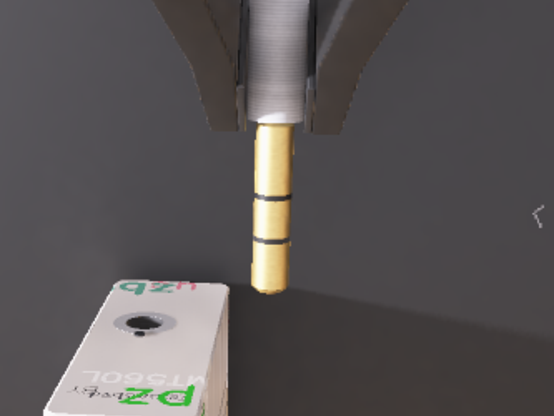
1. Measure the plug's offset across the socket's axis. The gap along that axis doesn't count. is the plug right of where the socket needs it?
yes
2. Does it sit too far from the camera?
No.
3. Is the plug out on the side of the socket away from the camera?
No
